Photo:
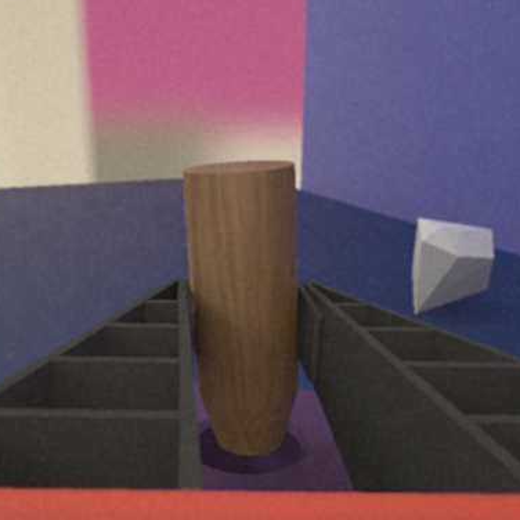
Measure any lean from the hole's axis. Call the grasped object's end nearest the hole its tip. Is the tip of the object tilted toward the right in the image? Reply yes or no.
yes

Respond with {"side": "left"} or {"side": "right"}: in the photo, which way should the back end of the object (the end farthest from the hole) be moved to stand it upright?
{"side": "right"}

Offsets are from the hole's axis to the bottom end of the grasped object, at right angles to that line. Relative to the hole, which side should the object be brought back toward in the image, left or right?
Left

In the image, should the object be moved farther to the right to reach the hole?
No

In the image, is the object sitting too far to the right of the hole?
Yes

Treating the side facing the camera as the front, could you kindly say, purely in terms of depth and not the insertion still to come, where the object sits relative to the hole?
In front of it

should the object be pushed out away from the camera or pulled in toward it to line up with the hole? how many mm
pushed out away from the camera, 3 mm
